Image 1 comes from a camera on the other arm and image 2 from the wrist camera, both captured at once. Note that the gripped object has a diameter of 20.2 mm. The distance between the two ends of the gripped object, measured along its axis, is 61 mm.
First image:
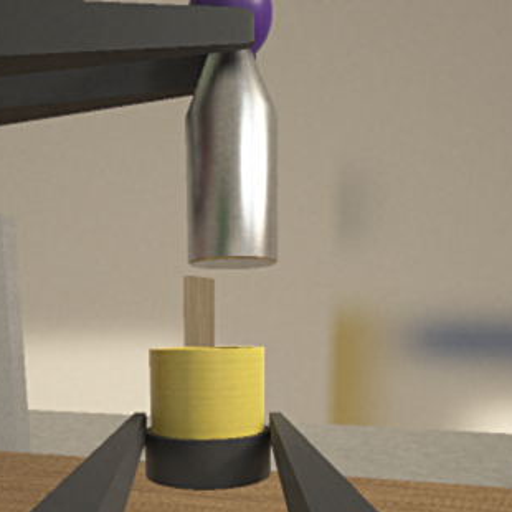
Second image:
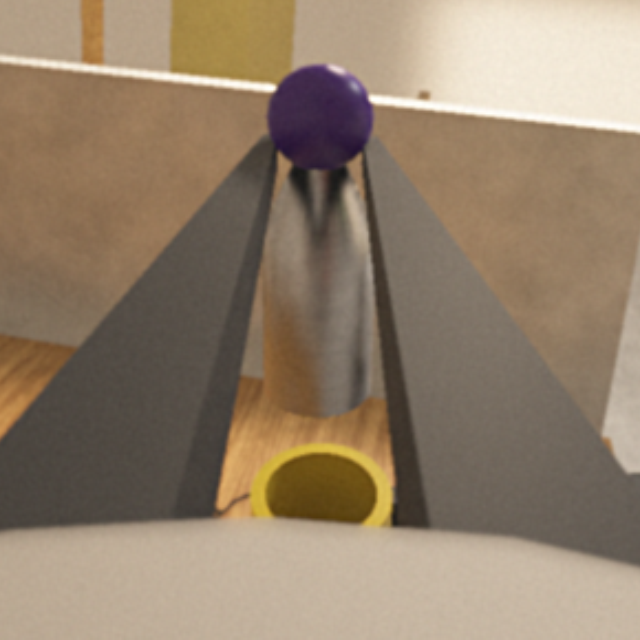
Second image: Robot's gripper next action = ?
Shift the gripped object 1.0 mm right and 6.2 mm toward the camera. Then guide it straight in.
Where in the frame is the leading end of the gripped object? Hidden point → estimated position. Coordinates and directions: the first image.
[232, 264]
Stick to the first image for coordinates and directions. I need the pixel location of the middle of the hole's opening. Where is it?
[206, 347]
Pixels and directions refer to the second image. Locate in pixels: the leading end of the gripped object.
[317, 385]
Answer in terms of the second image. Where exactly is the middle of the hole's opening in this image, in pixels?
[321, 491]
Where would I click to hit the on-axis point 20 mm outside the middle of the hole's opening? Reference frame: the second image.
[322, 398]
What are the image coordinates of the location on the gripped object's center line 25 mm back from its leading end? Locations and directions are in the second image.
[318, 263]
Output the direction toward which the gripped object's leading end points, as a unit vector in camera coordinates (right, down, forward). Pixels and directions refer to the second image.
[-0.01, 0.96, 0.27]
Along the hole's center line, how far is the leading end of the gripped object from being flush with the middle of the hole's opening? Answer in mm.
18.5 mm
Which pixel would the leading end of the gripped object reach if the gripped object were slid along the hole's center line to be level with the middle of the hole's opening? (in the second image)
[316, 467]
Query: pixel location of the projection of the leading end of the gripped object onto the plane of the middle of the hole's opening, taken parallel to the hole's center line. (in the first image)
[233, 347]
